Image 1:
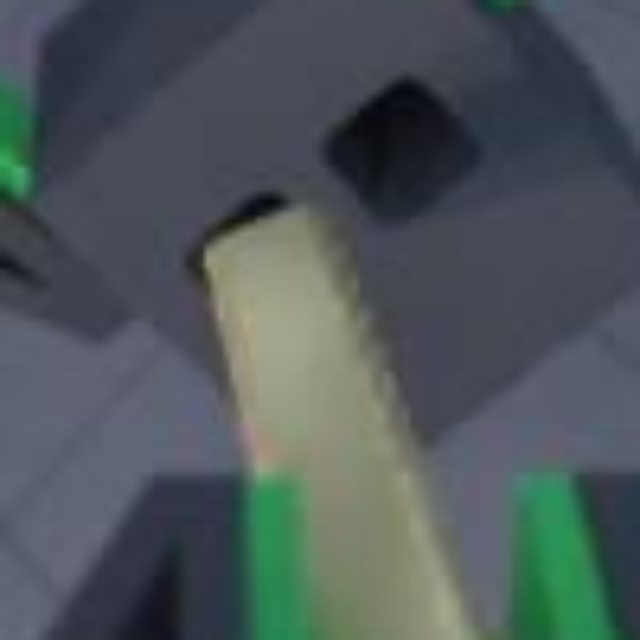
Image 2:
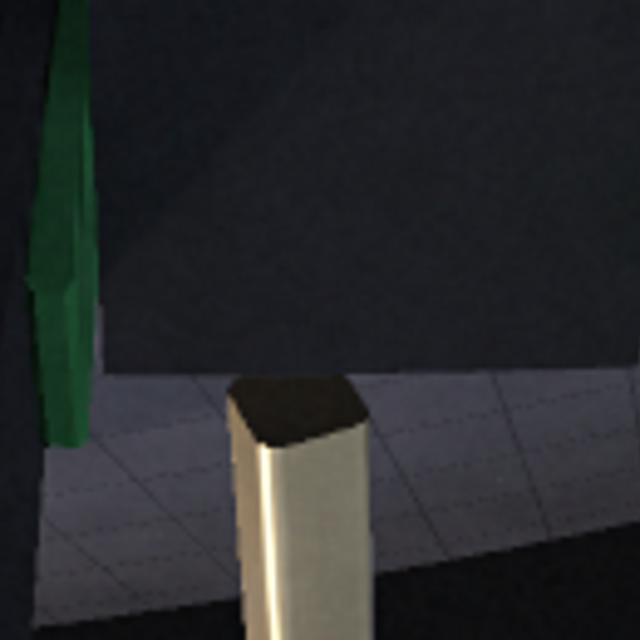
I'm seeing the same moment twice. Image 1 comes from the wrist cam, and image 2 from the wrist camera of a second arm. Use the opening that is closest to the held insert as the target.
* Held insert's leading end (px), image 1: x=282, y=276
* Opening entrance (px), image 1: x=263, y=263
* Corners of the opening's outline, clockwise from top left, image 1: x=174, y=260, x=270, y=181, x=352, y=266, x=257, y=342
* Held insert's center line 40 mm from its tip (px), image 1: x=391, y=634
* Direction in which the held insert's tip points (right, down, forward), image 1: [-0.09, -0.49, 0.87]
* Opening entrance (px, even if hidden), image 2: x=253, y=249
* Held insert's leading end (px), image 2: x=297, y=401
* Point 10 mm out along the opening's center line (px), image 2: x=250, y=371
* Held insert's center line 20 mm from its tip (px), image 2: x=306, y=606
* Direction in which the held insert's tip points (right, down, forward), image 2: [-0.07, -0.89, -0.45]
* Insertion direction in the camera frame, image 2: [0.00, -0.89, -0.45]
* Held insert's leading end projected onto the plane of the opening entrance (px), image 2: x=302, y=274
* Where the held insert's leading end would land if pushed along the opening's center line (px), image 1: x=270, y=206
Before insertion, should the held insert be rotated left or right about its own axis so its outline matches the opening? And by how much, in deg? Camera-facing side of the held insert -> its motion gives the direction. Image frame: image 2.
Left, 19.5 degrees
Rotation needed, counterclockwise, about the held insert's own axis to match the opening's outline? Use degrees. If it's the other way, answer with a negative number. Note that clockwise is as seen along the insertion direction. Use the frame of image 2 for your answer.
+19.5
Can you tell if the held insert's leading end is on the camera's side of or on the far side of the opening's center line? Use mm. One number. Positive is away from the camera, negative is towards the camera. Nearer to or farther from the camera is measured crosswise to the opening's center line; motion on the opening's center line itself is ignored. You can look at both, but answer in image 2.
-3
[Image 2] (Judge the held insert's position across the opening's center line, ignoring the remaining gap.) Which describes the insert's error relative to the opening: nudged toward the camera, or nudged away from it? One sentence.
It's nudged toward the camera.
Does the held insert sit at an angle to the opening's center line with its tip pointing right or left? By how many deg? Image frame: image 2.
Left, 3.7 degrees
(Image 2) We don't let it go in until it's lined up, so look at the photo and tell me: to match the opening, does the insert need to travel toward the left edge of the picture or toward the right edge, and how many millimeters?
Toward the left edge, 3 mm
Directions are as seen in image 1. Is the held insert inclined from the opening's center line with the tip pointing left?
Yes
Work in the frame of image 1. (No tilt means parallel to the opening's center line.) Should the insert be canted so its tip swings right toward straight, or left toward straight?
Right
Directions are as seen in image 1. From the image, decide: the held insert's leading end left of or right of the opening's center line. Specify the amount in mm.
Right, 1 mm
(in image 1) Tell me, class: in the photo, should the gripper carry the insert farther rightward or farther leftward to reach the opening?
It should carry it farther leftward.
